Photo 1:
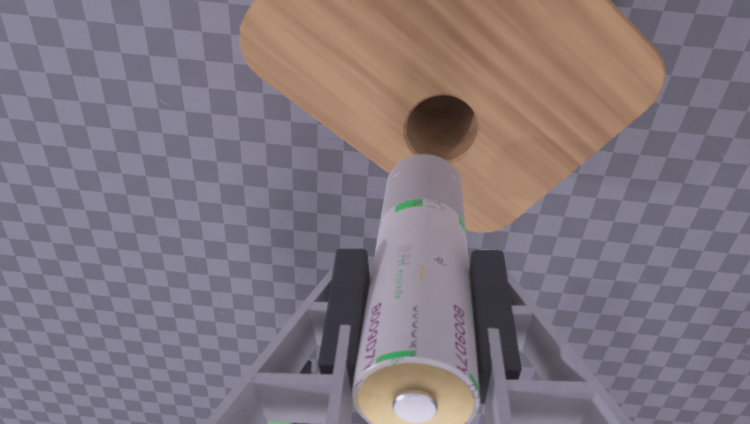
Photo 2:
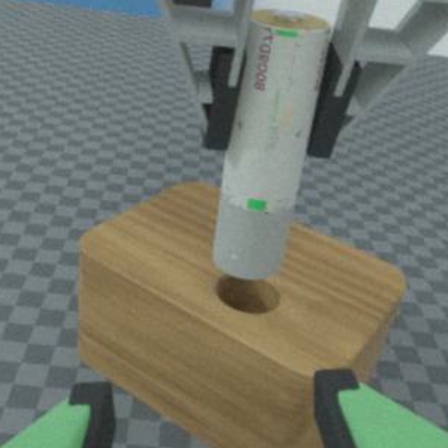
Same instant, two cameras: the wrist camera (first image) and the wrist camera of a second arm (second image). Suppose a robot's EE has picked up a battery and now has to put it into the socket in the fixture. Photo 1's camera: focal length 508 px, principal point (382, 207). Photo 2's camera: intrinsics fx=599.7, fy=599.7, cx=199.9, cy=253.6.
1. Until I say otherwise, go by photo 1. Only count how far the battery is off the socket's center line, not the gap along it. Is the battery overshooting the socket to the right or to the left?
left

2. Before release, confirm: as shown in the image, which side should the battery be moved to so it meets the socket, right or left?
Right

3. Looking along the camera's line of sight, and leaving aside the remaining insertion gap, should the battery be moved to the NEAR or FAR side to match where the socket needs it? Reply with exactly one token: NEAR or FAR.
NEAR

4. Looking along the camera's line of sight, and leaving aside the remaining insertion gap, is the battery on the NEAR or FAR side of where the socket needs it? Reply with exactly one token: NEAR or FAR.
FAR

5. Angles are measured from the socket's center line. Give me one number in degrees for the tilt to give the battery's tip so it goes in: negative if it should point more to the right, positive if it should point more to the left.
+2°
